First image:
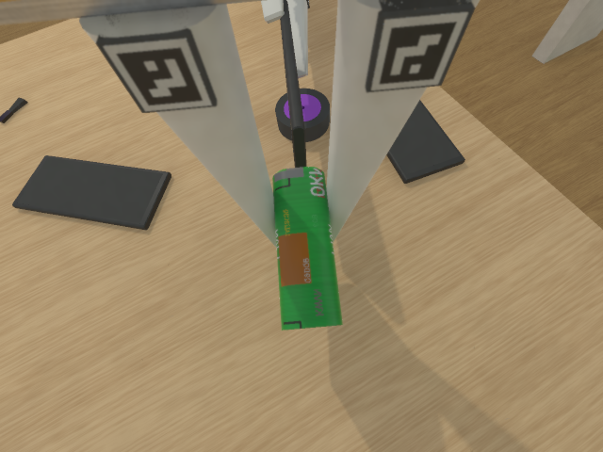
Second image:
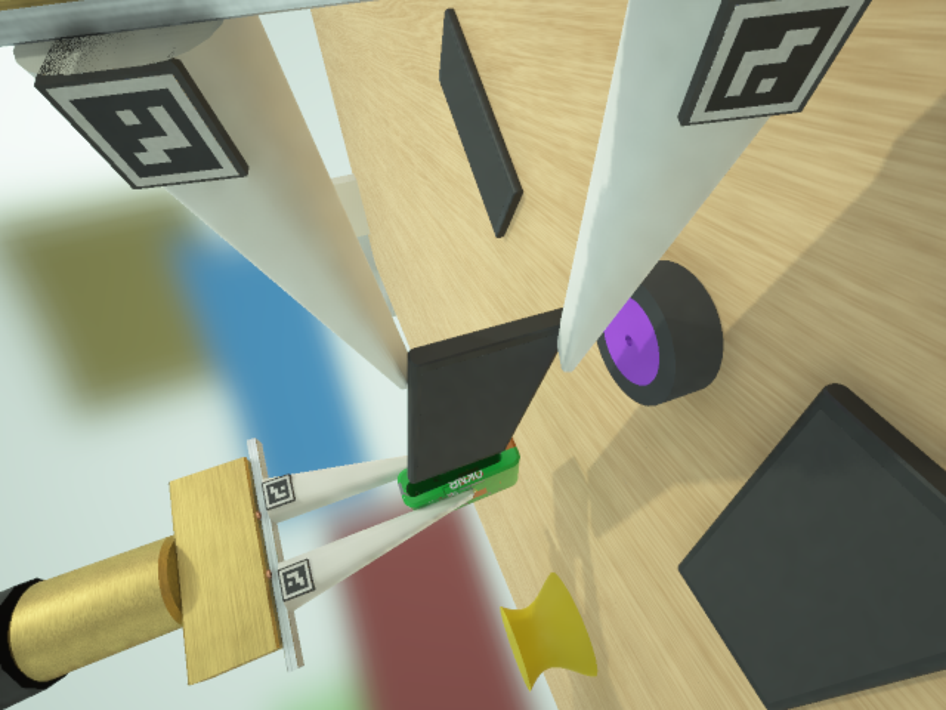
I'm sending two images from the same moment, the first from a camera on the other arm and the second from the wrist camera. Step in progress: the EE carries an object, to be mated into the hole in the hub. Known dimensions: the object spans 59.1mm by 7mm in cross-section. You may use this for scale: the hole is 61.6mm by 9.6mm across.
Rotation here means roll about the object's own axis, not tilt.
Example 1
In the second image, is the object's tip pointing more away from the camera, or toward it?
Away

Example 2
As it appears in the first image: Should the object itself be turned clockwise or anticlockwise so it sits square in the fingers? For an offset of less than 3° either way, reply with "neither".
Anticlockwise

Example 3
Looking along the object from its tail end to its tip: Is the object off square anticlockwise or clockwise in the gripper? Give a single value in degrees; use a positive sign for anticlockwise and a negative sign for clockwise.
+17.2
